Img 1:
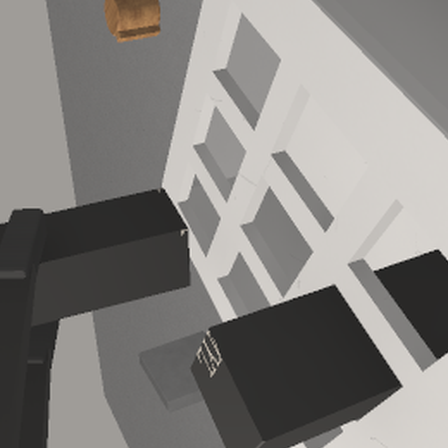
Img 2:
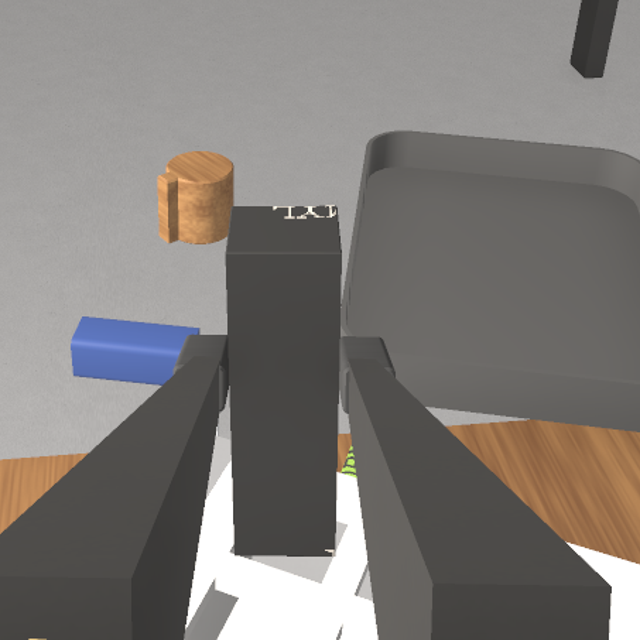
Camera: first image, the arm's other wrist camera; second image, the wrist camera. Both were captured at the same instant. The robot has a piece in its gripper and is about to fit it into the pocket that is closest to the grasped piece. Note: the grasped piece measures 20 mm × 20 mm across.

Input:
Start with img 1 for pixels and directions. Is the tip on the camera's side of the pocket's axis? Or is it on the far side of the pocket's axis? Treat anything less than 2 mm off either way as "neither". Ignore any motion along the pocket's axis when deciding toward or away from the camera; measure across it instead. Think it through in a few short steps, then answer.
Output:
Img 1: tip at x=177, y=235, pocket at x=197, y=210
Img 2: tip at x=285, y=522, pocket at x=292, y=532
Let g be the gap along the axis, d the offset away from img 1's camera, and s the offset downward in img 1
s ≈ 5.4 mm
In img 1 it looks 7.4 mm out along the axis: 0.92 g + 0.38 d - 0.01 s = 7.4
In img 2 it looks -1.6 mm across the axis (right is positive): -0.68 d - 0.73 s = -1.6
Solving: g = 9.5 mm, d = -3.4 mm
Answer: Camera's side

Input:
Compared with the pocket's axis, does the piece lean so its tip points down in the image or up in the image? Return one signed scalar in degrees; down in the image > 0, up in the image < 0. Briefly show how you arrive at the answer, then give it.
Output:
Tip at x=177, y=235
30 mm back along its center line: x=72, y=260
If it were straight, that would be at x=75, y=264
The difference has a component of 4.7 px up in the image
At about 3.78 px/mm, that's 4.7 / 3.78 = 1.2 mm
Its rear end leans asin(1.2 / 30) = 2° that way, so its tip points down in the image
Answer: 2

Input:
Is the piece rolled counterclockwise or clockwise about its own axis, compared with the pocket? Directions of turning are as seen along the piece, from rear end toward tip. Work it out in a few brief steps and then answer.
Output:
Across its tip, its midline runs from x=175, y=206 to x=178, y=262
Matched to the pocket, that would run from x=180, y=216 to x=174, y=253
So it's rolled about 21° counterclockwise
Answer: Counterclockwise

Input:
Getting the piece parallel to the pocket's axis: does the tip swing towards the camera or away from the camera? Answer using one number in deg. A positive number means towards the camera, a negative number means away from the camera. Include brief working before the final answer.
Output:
If it were straight, the piece would be seen about 70° from end-on
It's seen about 76° from end-on
Its rear end leans 76 - 70 = 6° away from the camera, so its tip points towards the camera
Answer: -6

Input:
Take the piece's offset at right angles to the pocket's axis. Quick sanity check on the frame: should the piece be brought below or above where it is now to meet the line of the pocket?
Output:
Above

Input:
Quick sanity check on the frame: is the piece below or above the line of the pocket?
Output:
Below
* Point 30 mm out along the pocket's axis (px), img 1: x=100, y=236
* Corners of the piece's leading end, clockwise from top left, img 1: x=163, y=187, x=188, y=228, x=190, y=286, x=167, y=241
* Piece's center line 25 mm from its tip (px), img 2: x=284, y=422
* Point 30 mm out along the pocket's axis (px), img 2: x=298, y=428
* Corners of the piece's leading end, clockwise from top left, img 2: x=238, y=491, x=331, y=491, x=335, y=557, x=234, y=556
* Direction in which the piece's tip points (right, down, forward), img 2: [0.01, 0.91, 0.42]
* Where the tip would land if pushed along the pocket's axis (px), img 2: x=283, y=554
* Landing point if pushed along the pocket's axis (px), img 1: x=207, y=226

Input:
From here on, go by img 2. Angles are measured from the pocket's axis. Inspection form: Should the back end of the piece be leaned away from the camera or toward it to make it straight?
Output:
The back end should be leaned 6° toward the camera.

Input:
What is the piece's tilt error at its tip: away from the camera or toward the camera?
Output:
The tip is off by 6° toward the camera.

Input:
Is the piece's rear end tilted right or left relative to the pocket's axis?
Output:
Left

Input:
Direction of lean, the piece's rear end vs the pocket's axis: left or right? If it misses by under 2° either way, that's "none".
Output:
Left

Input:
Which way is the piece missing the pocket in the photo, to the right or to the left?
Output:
It's missing it to the left.

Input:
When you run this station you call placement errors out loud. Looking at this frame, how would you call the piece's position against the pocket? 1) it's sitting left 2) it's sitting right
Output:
1
